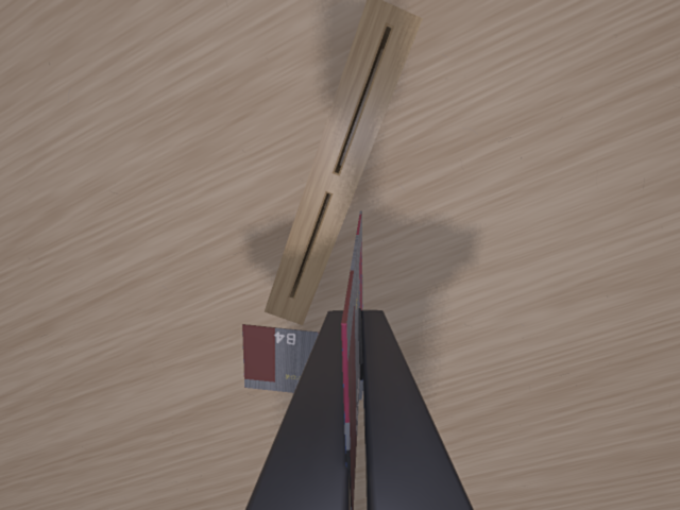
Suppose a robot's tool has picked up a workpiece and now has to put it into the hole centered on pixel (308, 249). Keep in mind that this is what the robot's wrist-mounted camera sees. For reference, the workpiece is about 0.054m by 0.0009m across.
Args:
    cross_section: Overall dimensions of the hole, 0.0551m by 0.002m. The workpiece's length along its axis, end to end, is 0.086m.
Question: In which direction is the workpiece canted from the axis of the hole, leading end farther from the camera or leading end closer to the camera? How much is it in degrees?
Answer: 0 degrees
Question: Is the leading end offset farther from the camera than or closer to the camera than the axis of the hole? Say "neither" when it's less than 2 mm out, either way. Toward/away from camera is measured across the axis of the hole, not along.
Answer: neither
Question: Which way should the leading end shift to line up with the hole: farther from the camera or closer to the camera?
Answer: Closer
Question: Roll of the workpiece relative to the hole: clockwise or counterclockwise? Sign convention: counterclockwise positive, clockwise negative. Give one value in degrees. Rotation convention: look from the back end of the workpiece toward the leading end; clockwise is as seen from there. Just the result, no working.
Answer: 22
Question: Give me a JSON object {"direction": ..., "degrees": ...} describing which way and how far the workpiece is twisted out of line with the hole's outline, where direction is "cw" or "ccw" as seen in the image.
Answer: {"direction": "ccw", "degrees": 22}
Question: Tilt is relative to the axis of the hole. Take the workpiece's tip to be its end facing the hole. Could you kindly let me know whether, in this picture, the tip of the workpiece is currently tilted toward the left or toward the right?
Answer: The tip is tilted toward the right.
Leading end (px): (361, 270)
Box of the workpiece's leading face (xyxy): [360, 214, 362, 320]
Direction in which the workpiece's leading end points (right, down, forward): [0.08, -0.35, 0.93]
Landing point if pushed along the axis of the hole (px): (361, 264)
